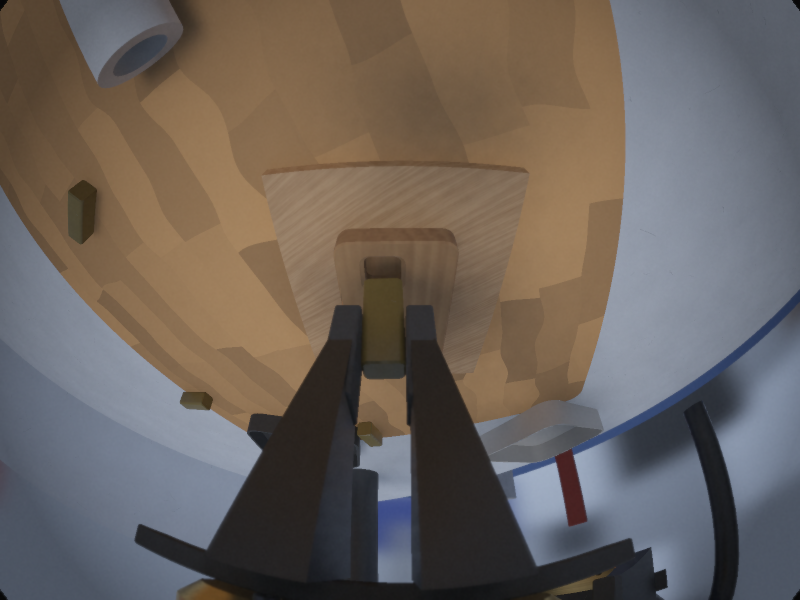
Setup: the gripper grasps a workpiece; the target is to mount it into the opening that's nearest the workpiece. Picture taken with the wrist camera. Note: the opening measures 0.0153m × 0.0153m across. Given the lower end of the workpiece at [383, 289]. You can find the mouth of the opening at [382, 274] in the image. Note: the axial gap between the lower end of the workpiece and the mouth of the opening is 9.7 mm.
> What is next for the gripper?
Tilt the workpiece's rear end 2° left and 9° towards the camera, pivoting on its leading end. Shift the workpiece 0.5 mm left and 0.6 mm away from the camera. Then push it straight in.

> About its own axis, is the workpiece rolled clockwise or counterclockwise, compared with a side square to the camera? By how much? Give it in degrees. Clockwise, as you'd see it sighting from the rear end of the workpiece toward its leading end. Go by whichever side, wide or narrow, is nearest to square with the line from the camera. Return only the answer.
counterclockwise, 2°

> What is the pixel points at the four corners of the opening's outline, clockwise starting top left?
[362, 259], [401, 259], [401, 287], [365, 288]

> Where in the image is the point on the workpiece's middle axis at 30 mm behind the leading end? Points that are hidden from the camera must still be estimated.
[384, 360]

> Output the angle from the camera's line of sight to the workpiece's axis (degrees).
52°

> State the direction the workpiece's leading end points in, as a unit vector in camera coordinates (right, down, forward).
[-0.04, -0.81, 0.59]

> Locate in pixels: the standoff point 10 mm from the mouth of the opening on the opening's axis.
[382, 290]

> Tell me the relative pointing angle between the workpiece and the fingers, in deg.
14°

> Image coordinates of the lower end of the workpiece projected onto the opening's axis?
[382, 290]

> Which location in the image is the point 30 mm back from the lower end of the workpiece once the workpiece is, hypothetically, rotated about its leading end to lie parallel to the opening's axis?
[381, 353]

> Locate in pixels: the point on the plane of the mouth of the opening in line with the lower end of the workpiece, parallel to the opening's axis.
[384, 273]

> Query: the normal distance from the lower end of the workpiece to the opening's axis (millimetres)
0.8 mm
